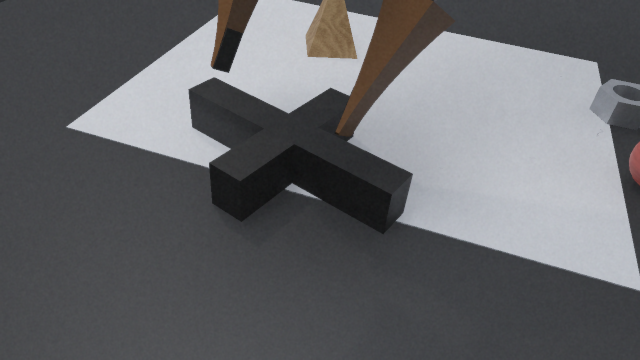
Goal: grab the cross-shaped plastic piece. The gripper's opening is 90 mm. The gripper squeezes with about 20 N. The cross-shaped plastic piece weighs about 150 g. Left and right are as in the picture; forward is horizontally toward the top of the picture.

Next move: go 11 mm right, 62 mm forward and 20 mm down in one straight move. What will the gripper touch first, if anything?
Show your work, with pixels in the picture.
Path of the gripper's tip: [276, 100] to [298, 78]
Height above the table: 56 mm to 36 mm
Nothing is in the way.
Answer: Nothing
